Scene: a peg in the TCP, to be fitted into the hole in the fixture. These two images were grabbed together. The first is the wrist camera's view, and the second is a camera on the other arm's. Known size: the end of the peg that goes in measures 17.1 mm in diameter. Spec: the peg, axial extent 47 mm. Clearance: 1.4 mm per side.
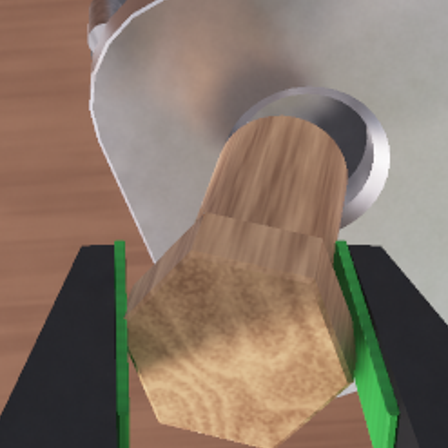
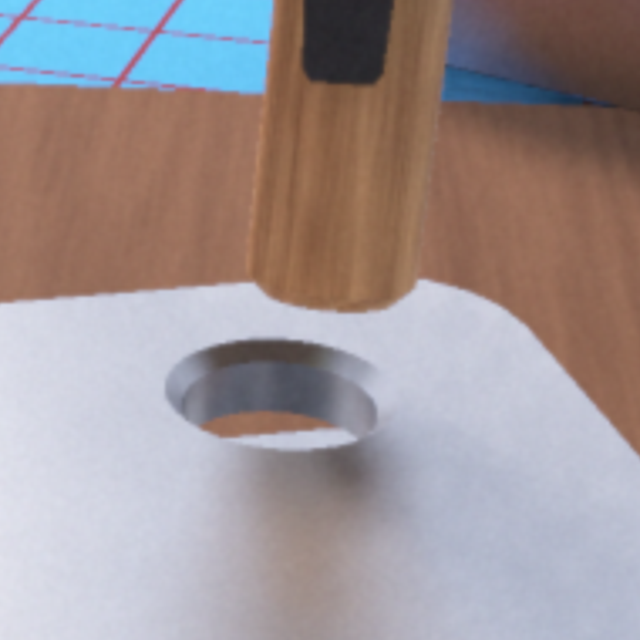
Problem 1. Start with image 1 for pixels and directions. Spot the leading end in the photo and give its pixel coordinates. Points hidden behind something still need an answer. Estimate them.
[283, 169]

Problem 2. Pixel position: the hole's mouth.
[305, 164]

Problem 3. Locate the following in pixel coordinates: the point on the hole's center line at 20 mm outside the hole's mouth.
[324, 233]

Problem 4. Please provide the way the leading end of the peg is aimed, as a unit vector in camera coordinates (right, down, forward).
[0.22, -0.45, 0.87]

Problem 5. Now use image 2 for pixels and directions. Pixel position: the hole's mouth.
[280, 391]

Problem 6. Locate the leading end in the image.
[328, 296]

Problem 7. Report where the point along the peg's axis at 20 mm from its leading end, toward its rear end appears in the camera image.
[351, 99]

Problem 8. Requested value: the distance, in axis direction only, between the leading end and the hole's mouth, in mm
9 mm

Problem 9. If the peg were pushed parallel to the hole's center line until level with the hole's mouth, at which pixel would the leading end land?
[320, 375]

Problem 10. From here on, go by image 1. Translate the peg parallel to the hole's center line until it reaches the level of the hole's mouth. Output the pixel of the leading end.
[276, 140]

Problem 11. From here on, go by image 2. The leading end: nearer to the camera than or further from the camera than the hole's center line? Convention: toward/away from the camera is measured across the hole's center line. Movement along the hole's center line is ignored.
further

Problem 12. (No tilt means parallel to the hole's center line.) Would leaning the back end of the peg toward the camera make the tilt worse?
No

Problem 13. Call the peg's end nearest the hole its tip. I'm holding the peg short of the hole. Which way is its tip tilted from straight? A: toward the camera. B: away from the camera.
A

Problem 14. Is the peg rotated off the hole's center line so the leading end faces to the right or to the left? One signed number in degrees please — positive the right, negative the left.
-1

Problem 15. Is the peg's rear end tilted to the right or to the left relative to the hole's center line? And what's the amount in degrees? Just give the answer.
right, 1°

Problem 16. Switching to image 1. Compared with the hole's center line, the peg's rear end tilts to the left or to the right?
left

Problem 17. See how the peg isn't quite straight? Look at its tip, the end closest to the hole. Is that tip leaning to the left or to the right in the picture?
Right
